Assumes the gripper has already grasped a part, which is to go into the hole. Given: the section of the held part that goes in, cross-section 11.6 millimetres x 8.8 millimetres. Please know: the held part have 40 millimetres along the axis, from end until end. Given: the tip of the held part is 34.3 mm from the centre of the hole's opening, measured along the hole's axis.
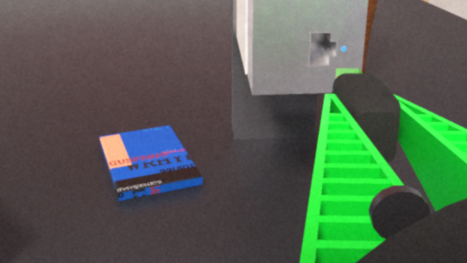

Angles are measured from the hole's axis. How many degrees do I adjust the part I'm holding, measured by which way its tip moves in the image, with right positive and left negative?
-5°
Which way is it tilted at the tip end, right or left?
right
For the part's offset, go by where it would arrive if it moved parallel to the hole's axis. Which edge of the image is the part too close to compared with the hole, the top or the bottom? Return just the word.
bottom
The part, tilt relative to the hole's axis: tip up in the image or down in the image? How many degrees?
Down, 4°
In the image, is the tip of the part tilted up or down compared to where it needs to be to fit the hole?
down
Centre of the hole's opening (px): (320, 49)
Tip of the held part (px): (345, 86)
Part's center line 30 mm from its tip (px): (367, 122)
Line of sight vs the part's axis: 20°
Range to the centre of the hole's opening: 19.7 cm
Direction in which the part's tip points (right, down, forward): [0.04, -0.33, 0.94]
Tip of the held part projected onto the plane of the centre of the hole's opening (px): (321, 52)
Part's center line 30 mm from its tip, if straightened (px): (376, 130)
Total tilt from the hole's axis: 6°
